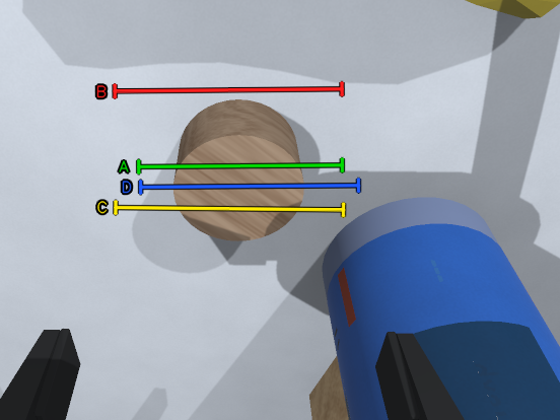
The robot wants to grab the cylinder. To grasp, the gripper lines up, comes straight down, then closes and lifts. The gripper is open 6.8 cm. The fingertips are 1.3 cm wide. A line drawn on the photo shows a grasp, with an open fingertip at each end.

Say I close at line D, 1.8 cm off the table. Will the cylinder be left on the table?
No
